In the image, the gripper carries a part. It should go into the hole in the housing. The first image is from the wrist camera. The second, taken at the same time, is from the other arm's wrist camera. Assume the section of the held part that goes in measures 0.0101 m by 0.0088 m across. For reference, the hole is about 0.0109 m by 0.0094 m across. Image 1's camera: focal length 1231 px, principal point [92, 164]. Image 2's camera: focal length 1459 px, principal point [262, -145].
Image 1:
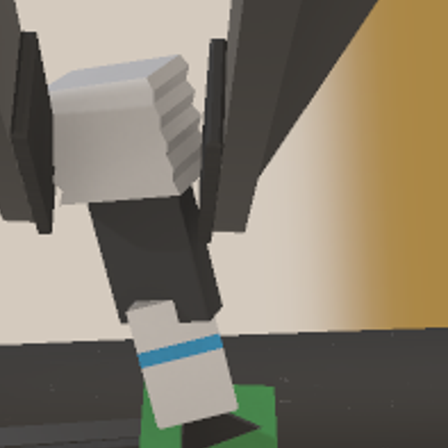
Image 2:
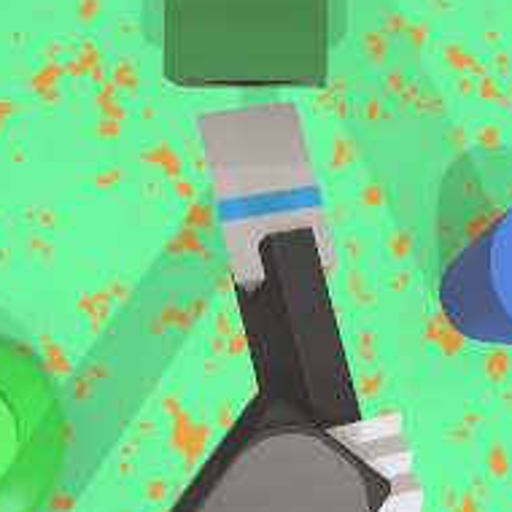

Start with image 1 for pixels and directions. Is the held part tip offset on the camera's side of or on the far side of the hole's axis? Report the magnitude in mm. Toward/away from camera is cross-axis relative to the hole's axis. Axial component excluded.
Camera's side, 1 mm

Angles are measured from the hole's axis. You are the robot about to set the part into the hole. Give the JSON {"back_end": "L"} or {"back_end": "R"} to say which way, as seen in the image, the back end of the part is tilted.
{"back_end": "L"}

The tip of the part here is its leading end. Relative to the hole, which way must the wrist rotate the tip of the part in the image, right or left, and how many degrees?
Left, 15 degrees

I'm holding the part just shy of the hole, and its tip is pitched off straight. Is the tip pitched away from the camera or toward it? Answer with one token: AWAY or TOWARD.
TOWARD

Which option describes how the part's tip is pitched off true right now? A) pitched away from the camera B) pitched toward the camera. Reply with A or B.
B

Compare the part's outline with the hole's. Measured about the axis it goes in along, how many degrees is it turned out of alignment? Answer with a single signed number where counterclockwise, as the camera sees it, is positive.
-21 degrees

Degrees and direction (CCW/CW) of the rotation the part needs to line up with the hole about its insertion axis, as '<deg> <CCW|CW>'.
21 CCW
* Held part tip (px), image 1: [196, 409]
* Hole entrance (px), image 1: [208, 424]
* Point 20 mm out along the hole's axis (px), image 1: [213, 301]
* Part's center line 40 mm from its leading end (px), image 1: [115, 106]
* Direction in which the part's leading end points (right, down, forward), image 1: [0.26, 0.93, 0.26]
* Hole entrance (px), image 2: [248, 82]
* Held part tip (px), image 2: [237, 118]
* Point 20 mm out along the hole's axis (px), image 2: [245, 294]
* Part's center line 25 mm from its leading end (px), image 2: [302, 382]
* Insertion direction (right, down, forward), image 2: [0.01, -0.98, 0.21]
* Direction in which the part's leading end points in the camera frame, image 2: [-0.24, -0.86, 0.46]
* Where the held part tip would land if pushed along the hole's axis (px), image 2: [237, 81]
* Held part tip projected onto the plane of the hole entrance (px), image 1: [195, 429]
